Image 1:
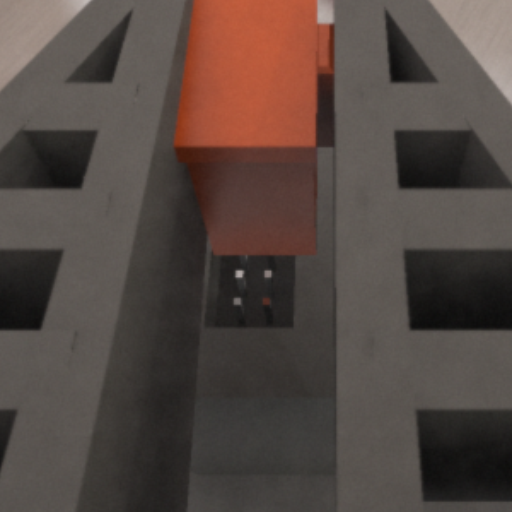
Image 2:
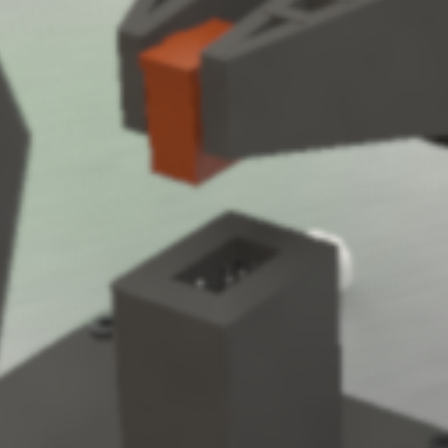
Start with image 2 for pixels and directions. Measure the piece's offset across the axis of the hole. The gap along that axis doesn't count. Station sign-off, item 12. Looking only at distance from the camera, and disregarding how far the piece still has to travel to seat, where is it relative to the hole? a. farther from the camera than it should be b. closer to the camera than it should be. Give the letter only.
a
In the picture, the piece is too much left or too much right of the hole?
Too much left
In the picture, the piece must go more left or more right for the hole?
More right
